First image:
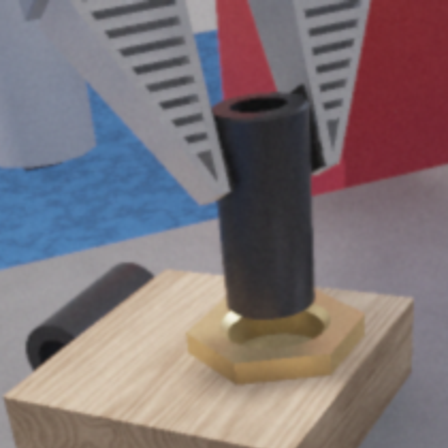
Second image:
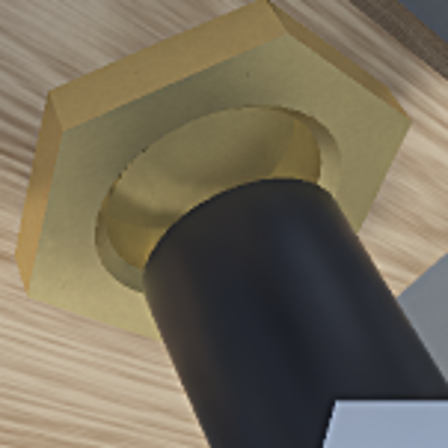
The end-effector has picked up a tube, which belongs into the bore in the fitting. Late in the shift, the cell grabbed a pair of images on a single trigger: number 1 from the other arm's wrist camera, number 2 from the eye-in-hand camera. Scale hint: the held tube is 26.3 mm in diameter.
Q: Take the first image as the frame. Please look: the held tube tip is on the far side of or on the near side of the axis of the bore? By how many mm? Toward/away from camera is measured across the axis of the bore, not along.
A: Near side, 0.4 mm

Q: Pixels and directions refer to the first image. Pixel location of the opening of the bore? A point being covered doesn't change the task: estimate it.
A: [275, 322]

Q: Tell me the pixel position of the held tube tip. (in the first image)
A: [270, 300]

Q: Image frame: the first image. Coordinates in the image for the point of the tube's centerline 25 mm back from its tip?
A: [265, 216]

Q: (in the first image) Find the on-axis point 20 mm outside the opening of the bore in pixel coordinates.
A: [271, 258]

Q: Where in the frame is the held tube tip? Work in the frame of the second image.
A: [244, 257]

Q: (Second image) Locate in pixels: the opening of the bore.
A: [221, 208]

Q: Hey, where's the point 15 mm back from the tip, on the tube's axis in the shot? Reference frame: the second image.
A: [294, 353]

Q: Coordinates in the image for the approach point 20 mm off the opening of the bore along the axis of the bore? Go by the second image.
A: [284, 331]

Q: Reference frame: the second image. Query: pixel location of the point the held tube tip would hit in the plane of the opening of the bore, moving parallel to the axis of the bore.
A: [222, 213]

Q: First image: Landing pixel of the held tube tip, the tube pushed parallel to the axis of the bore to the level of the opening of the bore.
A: [272, 323]

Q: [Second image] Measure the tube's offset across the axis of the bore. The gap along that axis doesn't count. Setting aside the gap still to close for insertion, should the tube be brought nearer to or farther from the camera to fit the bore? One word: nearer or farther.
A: nearer

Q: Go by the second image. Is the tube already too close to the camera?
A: No
